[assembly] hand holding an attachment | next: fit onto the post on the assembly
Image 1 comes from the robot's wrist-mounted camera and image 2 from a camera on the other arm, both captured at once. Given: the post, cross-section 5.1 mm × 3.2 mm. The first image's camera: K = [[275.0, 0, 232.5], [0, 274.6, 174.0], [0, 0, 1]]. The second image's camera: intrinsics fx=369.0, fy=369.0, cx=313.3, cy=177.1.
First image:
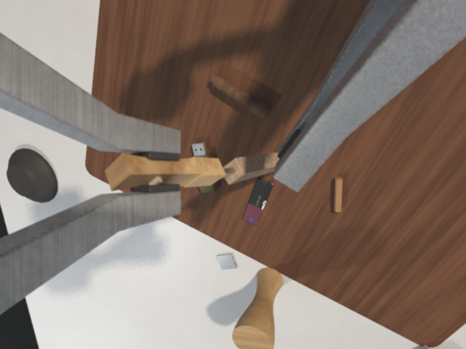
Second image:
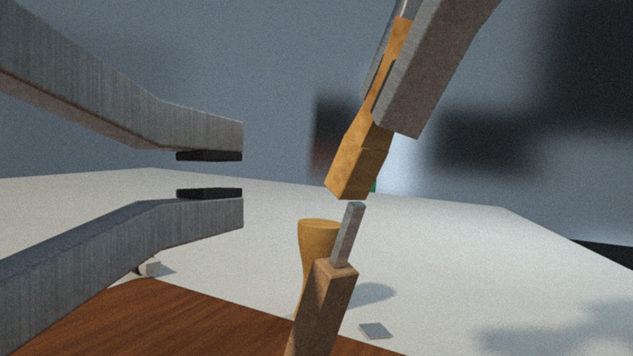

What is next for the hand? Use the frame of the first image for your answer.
Tilt the attachment's rear end 7 deg down in the image and 4 deg towards the camera, pivoting on its leading end. Shift the attachment 1.5 mm down in the image and 6.1 mm away from the camera. Then slide it straight on.

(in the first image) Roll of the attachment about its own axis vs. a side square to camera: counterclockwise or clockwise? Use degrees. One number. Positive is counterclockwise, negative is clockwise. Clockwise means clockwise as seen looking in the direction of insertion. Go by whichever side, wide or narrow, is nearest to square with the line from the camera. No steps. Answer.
29

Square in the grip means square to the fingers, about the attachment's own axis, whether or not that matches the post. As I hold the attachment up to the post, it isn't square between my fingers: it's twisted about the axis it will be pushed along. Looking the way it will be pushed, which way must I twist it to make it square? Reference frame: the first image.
Clockwise

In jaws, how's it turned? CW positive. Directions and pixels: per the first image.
-29°
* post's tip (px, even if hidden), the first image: (208, 176)
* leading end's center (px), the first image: (214, 172)
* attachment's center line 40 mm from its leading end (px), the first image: (142, 172)
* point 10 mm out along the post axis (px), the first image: (195, 179)
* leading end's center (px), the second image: (344, 192)
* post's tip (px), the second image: (357, 203)
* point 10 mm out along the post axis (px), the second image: (367, 173)
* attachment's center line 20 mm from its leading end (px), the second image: (371, 132)
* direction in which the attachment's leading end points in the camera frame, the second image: [-0.35, 0.85, 0.40]
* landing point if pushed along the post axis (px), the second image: (341, 202)
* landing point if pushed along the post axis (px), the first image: (218, 171)
